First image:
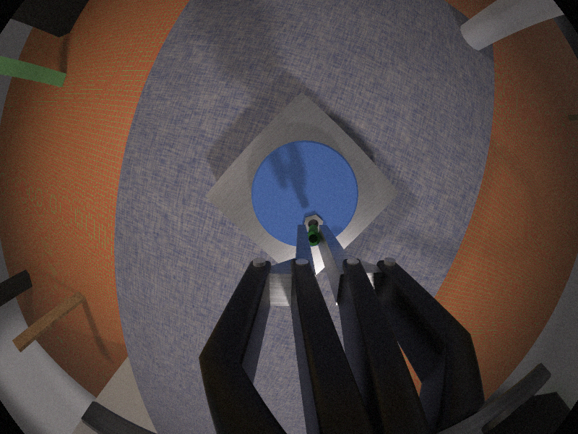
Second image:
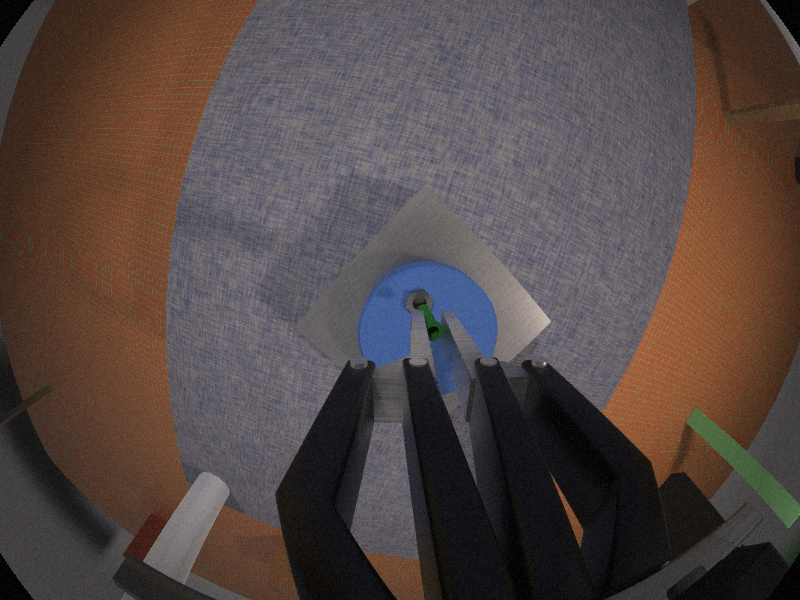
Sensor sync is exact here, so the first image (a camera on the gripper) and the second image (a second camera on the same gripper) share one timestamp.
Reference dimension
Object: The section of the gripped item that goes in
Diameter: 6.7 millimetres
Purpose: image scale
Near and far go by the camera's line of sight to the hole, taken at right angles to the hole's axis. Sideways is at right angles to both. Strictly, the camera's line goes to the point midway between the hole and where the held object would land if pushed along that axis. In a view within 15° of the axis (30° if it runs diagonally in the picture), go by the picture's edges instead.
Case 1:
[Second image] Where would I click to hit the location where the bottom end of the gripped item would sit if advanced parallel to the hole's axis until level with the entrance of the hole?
(421, 303)
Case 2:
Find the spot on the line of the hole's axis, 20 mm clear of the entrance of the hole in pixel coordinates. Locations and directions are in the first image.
(316, 231)
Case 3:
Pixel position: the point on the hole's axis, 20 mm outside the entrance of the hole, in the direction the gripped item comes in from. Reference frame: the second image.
(421, 314)
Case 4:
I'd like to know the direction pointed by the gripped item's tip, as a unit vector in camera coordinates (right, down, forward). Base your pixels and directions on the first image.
[0.12, -0.16, 0.98]
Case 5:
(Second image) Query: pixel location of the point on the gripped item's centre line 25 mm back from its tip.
(432, 330)
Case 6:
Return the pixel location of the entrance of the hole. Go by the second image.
(419, 303)
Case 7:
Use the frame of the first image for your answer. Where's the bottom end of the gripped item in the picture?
(313, 229)
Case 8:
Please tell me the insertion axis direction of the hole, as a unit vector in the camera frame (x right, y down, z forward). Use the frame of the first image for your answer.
[0.02, -0.21, 0.98]
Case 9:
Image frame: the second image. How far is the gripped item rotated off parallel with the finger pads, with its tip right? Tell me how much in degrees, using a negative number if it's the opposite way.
-6
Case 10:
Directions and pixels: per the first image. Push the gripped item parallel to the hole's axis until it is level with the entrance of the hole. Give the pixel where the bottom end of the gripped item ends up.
(311, 224)
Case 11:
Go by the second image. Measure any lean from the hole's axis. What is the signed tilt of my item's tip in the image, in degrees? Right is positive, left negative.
-5°
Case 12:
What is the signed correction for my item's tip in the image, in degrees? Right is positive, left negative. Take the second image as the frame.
5°
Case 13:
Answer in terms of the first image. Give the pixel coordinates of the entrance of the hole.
(313, 224)
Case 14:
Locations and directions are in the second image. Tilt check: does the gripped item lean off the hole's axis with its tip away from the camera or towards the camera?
towards
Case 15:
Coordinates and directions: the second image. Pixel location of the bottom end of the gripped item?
(423, 310)
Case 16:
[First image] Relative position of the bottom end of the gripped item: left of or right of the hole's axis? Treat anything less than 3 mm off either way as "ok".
ok
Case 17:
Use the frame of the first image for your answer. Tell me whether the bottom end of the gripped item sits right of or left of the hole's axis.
left
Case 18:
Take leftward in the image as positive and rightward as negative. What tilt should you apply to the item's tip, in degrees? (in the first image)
4°
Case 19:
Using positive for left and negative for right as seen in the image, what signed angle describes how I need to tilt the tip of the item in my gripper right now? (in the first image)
4°
